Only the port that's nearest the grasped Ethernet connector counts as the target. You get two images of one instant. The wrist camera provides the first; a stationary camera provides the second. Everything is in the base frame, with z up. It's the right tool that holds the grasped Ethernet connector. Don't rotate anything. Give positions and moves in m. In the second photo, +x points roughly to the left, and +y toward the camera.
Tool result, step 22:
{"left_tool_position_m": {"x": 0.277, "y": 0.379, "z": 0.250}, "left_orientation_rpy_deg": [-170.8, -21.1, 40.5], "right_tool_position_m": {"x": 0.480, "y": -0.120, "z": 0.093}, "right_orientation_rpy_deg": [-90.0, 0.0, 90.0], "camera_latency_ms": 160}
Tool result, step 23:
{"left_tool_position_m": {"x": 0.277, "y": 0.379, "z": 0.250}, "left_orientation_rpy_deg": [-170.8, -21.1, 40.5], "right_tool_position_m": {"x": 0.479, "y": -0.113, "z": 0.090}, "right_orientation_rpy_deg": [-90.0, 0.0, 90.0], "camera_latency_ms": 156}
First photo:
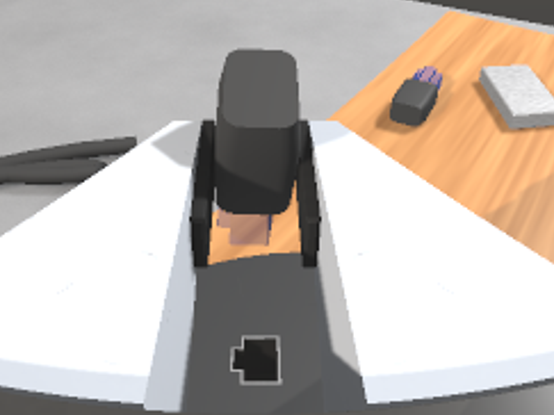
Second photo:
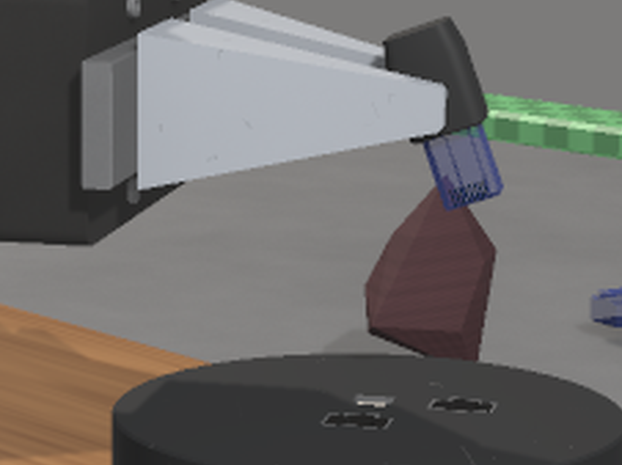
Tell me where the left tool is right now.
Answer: {"x": 0.277, "y": 0.379, "z": 0.250}
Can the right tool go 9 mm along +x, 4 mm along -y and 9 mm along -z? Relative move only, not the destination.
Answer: {"x": 0.009, "y": -0.004, "z": -0.009}
